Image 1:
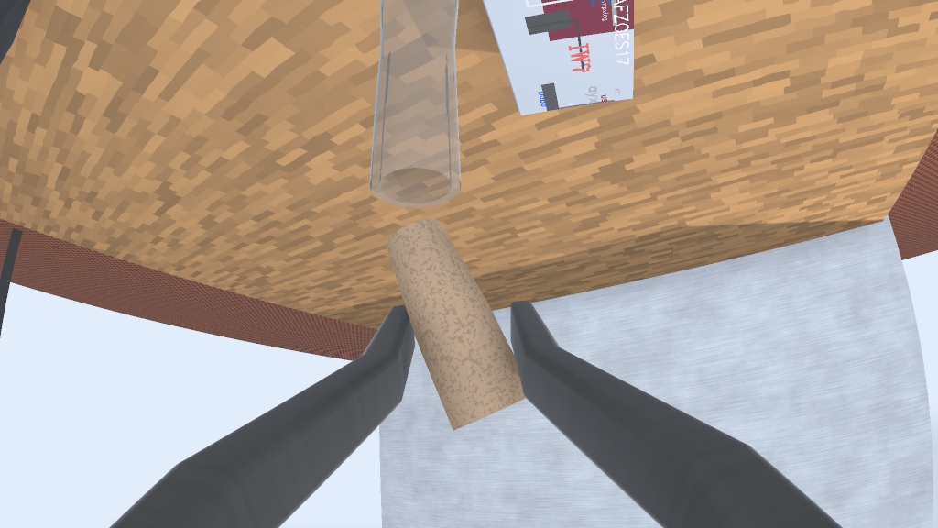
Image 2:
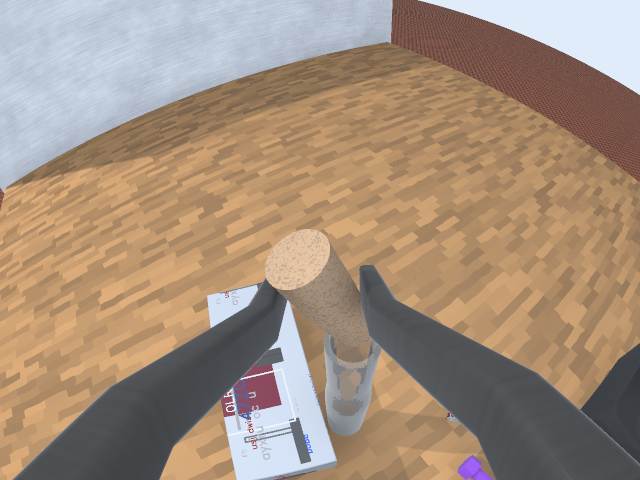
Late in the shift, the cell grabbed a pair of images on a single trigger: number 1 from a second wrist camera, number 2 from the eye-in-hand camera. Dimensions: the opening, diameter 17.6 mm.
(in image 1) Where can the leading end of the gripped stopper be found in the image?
(414, 235)
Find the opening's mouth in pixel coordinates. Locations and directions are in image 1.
(415, 186)
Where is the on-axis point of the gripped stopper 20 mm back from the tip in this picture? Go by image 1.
(448, 313)
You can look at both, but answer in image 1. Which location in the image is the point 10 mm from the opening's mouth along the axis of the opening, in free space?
(415, 223)
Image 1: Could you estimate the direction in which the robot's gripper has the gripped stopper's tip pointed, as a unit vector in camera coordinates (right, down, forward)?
[-0.40, -0.86, 0.32]
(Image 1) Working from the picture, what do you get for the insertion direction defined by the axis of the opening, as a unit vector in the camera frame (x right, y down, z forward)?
[-0.03, -0.94, 0.34]
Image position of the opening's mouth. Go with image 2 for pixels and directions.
(353, 341)
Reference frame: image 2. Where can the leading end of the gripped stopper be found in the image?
(355, 328)
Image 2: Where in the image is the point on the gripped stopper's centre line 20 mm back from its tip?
(332, 301)
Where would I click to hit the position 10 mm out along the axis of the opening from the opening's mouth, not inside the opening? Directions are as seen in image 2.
(354, 329)
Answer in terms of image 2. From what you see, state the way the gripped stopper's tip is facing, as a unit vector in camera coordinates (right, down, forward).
[0.41, 0.59, 0.69]
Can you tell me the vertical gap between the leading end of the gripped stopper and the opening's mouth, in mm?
14
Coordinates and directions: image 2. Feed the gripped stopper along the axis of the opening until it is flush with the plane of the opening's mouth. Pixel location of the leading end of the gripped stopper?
(353, 344)
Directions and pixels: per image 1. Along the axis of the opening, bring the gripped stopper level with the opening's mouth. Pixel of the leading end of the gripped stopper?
(414, 184)
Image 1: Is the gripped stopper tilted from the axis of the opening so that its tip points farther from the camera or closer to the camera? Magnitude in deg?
3° farther
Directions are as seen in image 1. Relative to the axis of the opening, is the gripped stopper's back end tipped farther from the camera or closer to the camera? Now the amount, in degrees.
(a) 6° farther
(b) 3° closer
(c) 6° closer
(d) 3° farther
b
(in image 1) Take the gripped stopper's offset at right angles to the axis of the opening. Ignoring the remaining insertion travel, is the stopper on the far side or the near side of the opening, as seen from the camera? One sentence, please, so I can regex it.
It is on the near side.
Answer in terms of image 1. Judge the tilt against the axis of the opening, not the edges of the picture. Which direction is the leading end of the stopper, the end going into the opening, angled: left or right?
left
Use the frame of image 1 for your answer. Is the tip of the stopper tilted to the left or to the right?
The tip is tilted to the left.
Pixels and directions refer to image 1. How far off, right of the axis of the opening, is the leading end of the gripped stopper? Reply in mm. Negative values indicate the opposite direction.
0
